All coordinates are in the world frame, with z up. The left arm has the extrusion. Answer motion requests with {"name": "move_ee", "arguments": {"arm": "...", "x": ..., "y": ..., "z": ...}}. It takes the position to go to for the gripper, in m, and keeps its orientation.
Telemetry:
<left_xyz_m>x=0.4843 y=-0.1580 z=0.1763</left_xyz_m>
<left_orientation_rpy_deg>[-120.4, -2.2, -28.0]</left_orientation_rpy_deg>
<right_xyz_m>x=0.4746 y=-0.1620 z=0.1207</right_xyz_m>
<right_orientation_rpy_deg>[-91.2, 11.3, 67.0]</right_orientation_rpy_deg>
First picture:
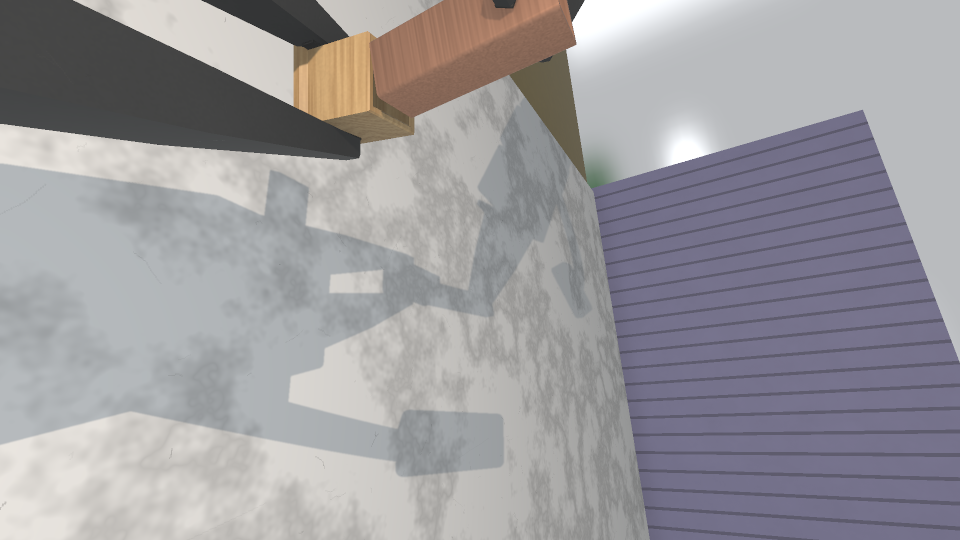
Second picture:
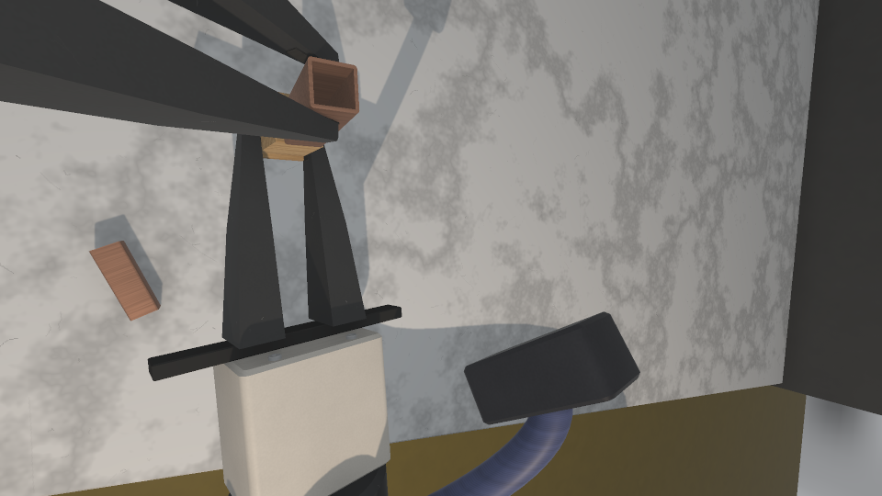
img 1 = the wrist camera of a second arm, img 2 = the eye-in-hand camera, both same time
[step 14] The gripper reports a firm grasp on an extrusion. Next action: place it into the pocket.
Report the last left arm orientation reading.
[-120.4, -2.2, -28.0]
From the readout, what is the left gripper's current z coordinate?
0.1763
